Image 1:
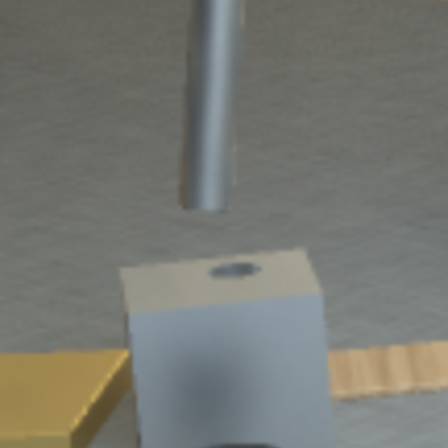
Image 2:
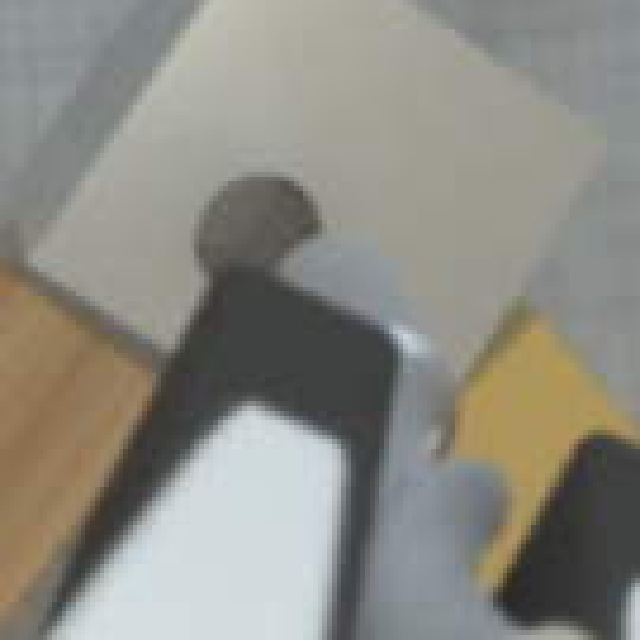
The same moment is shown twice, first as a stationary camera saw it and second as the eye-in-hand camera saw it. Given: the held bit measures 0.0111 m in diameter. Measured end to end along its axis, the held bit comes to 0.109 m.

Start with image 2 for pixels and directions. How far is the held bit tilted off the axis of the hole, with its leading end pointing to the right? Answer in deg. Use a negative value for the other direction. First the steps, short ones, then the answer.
Leading end at x=334, y=299
50 mm back along its center line: x=372, y=422
If it were straight, that would be at x=479, y=468
The difference has a component of 106.3 px to the left
At about 15.92 px/mm, that's 106.3 / 15.92 = 6.7 mm
Its rear end leans asin(6.7 / 50) = 8° that way, so its leading end points to the right
So: 8
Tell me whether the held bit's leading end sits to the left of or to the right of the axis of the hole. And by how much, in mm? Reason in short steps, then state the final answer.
Leading end at x=334, y=299, hole at x=259, y=238
Gap along the axis ≈ 14.4 mm
Pushed straight in, it lands at x=304, y=265
Its miss has a component of 46.2 px to the right
Scale that way ≈ 11.26 px/mm
Offset = 46.2 / 11.26 = 4.1 mm
So: 4.1 mm right
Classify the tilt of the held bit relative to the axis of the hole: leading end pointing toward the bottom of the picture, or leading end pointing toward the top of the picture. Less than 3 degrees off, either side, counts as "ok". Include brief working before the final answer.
Leading end at x=334, y=299
50 mm back along its center line: x=372, y=422
If it were straight, that would be at x=479, y=468
The difference has a component of 54.3 px toward the top of the picture
At about 16.66 px/mm, that's 54.3 / 16.66 = 3.3 mm
Its rear end leans asin(3.3 / 50) = 4° that way, so its leading end points toward the bottom of the picture
So: down
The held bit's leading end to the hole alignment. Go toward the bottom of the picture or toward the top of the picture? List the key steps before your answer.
Leading end at x=334, y=299, hole at x=259, y=238
Gap along the axis ≈ 14.4 mm
Pushed straight in, it lands at x=304, y=265
Its miss has a component of 30.0 px toward the bottom of the picture
Scale that way ≈ 11.49 px/mm
Offset = 30.0 / 11.49 = 2.6 mm
So: up
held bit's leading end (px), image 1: x=204, y=209
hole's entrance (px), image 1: x=234, y=270
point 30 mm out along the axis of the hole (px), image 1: x=221, y=137
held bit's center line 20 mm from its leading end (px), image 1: x=210, y=119
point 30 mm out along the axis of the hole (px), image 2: x=317, y=311
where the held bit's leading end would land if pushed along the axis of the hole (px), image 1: x=210, y=273
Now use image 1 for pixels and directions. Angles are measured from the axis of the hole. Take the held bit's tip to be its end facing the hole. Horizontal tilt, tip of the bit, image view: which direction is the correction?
Right
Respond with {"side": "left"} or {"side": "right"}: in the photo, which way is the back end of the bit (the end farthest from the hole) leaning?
{"side": "right"}
